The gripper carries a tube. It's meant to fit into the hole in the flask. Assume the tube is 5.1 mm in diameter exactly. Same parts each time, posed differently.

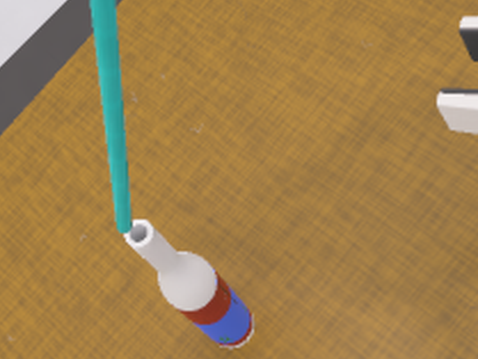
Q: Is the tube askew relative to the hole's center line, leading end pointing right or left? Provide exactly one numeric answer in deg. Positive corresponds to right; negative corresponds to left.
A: -17.9
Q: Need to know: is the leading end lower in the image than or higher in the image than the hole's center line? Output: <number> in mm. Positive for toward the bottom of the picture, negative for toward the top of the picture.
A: 2.0
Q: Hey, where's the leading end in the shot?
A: (124,226)
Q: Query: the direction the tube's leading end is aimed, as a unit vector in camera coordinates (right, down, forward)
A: [0.02, 0.47, 0.88]

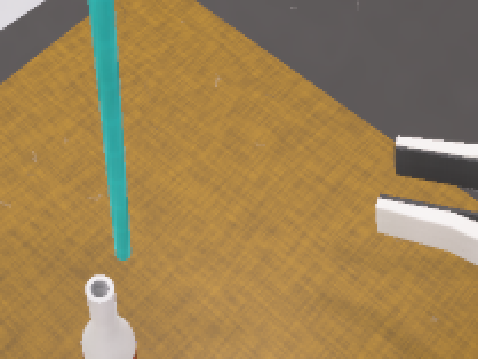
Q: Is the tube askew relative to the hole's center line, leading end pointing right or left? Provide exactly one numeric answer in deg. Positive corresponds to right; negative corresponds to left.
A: 0.0
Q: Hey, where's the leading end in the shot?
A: (123,253)
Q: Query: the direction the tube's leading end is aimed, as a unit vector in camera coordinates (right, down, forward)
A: [0.02, 0.52, 0.86]
